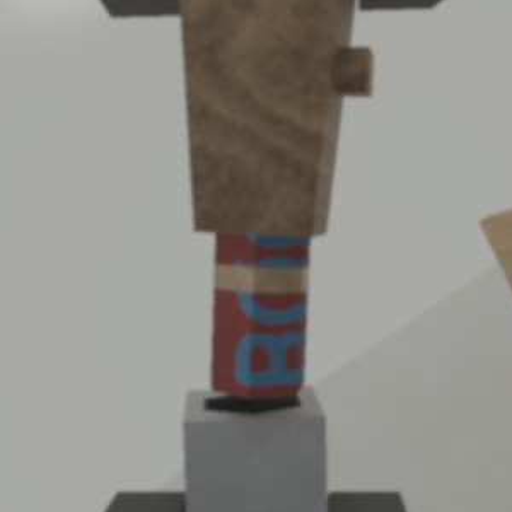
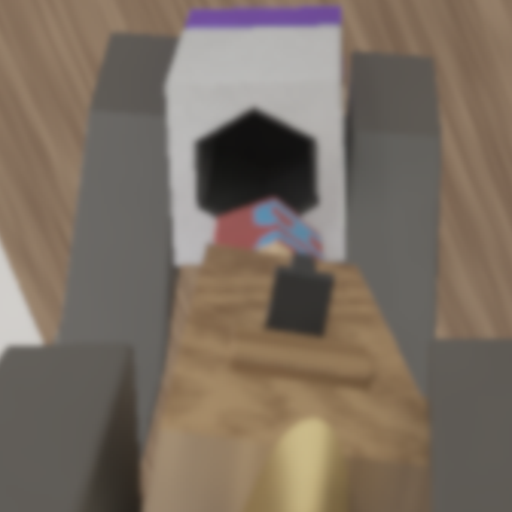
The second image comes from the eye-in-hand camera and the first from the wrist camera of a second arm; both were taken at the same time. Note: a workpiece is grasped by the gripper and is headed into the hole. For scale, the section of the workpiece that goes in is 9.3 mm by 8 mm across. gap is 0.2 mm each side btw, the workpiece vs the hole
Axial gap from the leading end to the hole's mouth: 2.4 mm
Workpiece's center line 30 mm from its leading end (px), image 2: (272, 437)
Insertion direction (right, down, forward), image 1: [0.02, 0.99, 0.13]
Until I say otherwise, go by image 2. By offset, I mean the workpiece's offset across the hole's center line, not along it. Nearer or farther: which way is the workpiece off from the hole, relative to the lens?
Farther
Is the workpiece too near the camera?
No
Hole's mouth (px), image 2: (256, 173)
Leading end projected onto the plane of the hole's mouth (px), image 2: (264, 240)
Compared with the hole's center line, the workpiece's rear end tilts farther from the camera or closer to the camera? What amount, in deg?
Closer, 1°
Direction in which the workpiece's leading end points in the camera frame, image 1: [-0.04, 0.99, 0.11]
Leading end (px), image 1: (258, 389)
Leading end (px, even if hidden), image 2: (263, 252)
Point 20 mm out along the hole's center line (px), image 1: (246, 197)
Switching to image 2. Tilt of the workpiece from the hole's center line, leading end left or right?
Left
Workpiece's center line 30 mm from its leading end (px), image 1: (270, 60)
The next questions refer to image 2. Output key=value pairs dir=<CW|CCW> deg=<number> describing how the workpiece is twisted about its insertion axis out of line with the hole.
dir=CW deg=12
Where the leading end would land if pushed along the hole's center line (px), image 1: (258, 414)
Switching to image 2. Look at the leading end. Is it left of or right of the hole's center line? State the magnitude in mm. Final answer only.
Right, 1.3 mm
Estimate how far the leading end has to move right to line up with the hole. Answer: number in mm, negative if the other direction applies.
-1.3
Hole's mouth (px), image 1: (252, 402)
